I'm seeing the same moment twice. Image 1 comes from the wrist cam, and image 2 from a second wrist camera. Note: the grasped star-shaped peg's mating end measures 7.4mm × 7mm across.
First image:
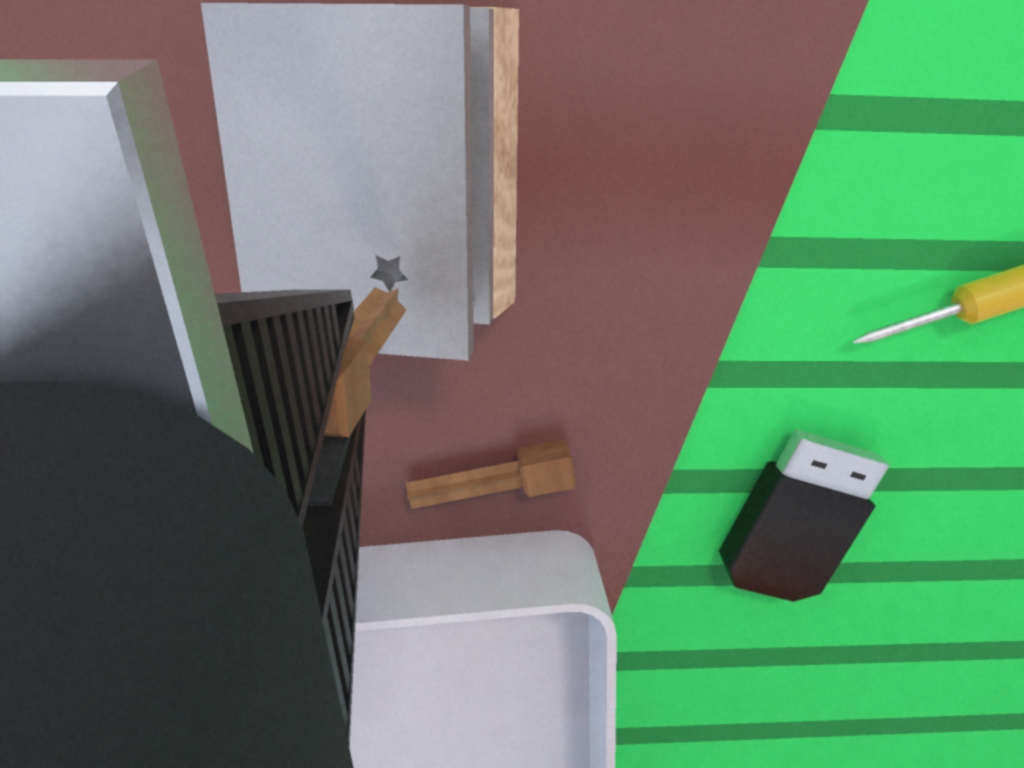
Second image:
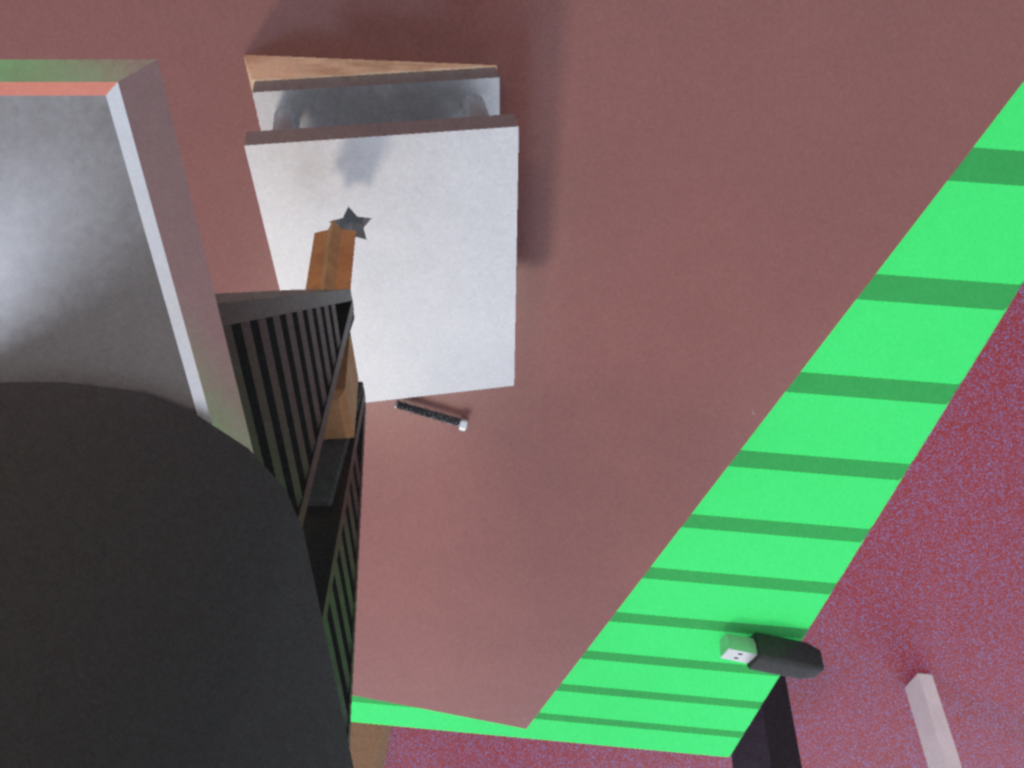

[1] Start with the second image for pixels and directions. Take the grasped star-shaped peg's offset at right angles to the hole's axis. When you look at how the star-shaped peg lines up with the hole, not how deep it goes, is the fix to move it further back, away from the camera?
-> Yes
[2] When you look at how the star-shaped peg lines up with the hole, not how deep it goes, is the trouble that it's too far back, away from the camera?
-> No
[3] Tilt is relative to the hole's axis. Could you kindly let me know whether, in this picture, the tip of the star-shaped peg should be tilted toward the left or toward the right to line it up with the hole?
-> The tip should be tilted toward the left.
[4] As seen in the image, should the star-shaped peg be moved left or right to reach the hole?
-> Right
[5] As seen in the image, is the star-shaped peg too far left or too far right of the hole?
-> Too far left
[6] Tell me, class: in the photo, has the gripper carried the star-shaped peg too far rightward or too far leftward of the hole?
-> It has carried it too far leftward.
